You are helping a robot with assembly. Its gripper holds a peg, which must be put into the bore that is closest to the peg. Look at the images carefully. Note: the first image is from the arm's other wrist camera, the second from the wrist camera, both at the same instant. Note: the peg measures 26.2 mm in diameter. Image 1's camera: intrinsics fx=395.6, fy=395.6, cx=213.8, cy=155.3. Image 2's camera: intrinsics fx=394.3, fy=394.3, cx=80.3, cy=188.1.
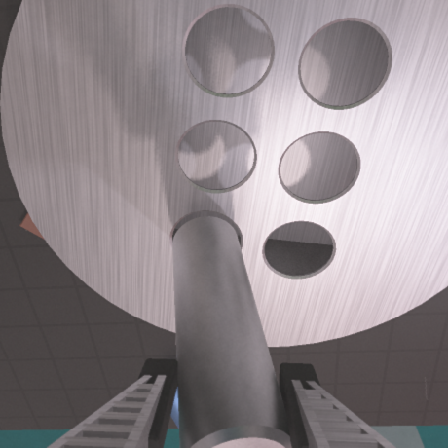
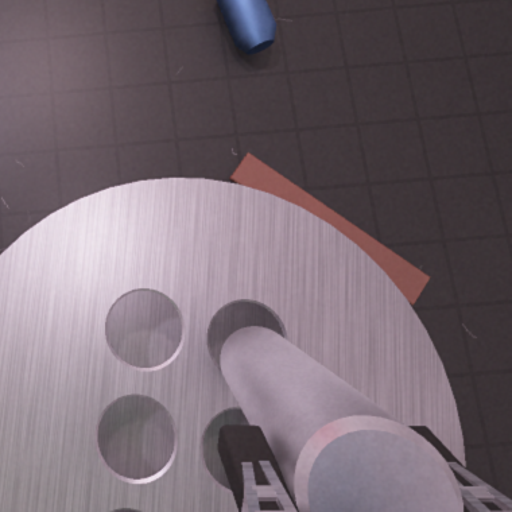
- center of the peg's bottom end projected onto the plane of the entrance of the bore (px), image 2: (248, 356)
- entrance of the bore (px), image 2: (247, 340)
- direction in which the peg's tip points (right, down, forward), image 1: [-0.12, -0.43, 0.89]
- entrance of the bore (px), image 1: (206, 241)
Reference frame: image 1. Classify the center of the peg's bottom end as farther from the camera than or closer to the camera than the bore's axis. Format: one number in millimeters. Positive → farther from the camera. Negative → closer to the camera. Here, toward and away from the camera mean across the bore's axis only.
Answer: -6
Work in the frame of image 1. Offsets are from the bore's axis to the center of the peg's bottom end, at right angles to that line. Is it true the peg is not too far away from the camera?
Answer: Yes
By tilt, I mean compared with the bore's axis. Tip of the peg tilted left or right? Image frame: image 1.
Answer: Left
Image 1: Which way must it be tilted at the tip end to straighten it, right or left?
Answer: right
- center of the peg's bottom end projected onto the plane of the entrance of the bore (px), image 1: (205, 230)
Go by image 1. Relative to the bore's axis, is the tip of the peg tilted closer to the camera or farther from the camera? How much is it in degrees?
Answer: farther, 1°
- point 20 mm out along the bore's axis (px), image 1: (203, 274)
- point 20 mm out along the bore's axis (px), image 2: (270, 355)
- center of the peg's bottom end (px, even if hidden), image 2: (256, 362)
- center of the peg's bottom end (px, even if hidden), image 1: (204, 241)
